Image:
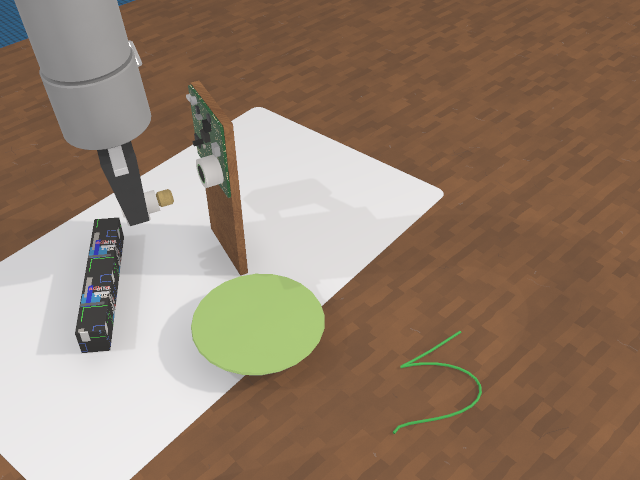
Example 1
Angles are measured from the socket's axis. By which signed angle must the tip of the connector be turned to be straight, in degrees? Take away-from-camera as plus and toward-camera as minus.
+8°
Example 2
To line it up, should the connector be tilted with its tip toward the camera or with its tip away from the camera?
Tilt it 8° with its tip away from the camera.
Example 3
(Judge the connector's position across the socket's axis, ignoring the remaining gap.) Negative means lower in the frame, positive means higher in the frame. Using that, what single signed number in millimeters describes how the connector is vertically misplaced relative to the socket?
-11.1 mm
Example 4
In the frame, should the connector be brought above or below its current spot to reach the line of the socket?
Above
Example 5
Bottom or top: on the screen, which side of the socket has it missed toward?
bottom
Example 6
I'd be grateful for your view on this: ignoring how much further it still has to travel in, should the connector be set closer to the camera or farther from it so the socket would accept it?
closer
